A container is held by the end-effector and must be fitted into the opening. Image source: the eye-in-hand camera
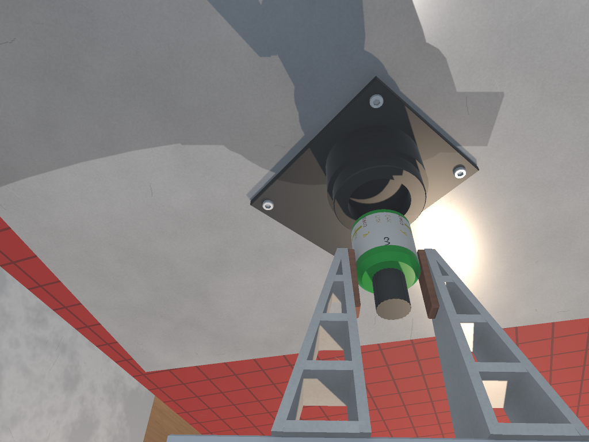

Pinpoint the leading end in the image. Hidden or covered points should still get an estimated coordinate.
(379, 227)
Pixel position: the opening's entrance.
(379, 203)
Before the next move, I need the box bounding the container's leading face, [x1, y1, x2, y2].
[356, 210, 403, 244]
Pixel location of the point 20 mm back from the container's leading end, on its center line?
(386, 269)
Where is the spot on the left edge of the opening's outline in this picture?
(348, 209)
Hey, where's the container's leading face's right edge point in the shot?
(403, 223)
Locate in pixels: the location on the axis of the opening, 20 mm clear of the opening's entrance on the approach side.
(387, 243)
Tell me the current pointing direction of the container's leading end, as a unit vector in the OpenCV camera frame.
[0.03, -0.67, 0.74]
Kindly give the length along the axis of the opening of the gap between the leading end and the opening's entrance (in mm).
5
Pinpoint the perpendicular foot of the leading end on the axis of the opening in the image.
(381, 213)
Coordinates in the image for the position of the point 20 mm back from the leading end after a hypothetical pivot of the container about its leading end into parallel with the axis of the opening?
(387, 270)
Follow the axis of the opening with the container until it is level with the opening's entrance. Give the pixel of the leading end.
(378, 217)
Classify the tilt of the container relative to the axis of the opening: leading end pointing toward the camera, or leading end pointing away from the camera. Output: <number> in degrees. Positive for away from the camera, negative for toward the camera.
1
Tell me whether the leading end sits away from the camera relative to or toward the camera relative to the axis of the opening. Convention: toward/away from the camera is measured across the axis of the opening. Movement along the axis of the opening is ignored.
away
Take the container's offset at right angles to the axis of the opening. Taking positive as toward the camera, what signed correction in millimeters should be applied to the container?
+7 mm
